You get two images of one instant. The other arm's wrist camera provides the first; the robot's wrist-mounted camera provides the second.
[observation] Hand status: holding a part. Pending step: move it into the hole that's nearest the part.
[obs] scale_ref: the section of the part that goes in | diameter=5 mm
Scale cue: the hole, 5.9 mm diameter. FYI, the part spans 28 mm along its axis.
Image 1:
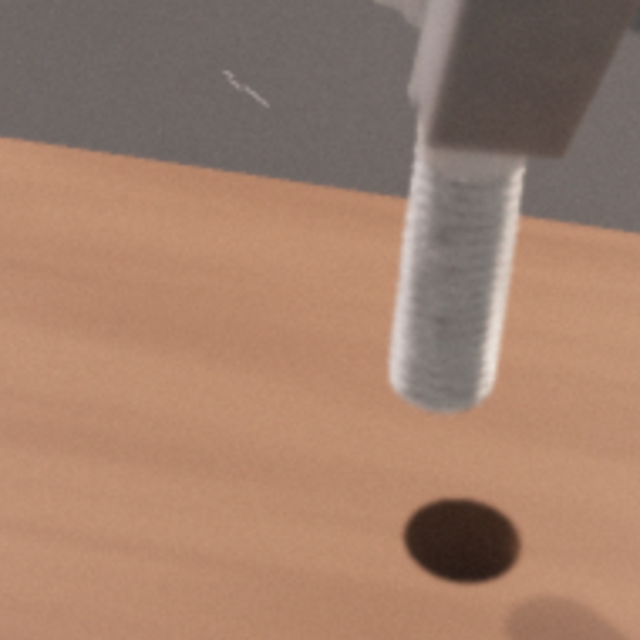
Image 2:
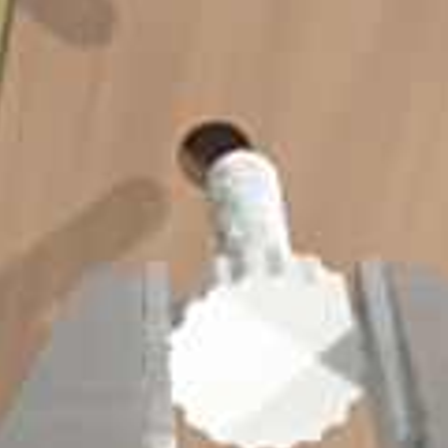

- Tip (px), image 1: [440, 380]
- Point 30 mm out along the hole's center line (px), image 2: [239, 338]
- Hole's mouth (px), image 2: [215, 156]
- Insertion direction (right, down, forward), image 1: [-0.04, 0.75, 0.66]
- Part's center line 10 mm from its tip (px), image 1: [462, 218]
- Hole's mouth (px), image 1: [462, 540]
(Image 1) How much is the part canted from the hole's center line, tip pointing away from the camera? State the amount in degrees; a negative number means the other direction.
0.6
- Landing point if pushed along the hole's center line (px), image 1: [421, 518]
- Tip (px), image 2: [242, 181]
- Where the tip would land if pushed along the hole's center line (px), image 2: [234, 132]
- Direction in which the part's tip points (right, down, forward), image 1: [-0.04, 0.75, 0.66]
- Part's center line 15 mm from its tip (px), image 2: [254, 270]
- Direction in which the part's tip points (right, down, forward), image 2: [0.00, -0.42, 0.91]
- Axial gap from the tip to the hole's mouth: 9.4 mm
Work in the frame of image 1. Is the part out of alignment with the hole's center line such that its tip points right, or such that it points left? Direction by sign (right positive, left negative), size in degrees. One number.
0.2
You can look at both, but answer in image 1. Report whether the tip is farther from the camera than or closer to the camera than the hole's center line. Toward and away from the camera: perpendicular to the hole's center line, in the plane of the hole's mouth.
Farther
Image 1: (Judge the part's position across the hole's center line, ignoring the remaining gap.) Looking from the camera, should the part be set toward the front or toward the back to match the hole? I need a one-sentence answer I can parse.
It should be set toward the front.
